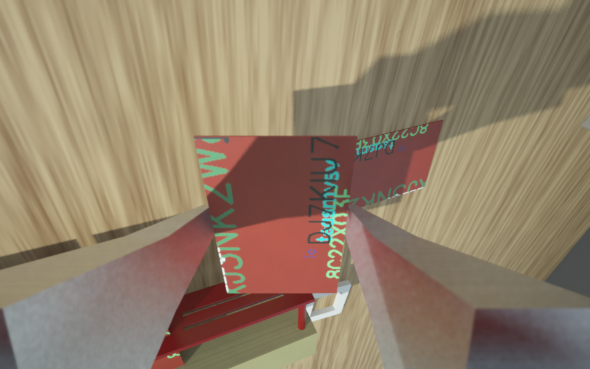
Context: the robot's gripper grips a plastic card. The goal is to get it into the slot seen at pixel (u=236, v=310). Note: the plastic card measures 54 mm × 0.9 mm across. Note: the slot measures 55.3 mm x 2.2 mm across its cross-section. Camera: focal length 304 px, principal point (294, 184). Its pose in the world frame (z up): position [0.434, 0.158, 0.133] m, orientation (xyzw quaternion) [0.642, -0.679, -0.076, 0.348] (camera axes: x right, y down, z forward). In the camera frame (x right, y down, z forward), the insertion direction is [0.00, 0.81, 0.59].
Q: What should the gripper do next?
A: Turn the plastic card 22 degrees counterclockwise, as seen from its tail end. Move the plastic card 24 mm left and 9 mm to the far side. Then slide it straight in.
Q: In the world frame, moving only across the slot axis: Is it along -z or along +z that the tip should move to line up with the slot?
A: -z
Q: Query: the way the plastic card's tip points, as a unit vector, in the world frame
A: [-1.00, -0.07, 0.01]
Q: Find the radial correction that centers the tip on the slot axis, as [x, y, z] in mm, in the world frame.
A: [-1.5, 22.3, -13.1]
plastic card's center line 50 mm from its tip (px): (278, 217)
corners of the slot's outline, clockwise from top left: (184, 326), (282, 292), (284, 295), (184, 330)
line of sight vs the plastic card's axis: 35 degrees
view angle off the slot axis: 33 degrees
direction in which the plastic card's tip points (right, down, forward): [0.00, 0.81, 0.59]
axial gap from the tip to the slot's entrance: 22 mm
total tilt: 0 degrees
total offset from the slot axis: 26 mm
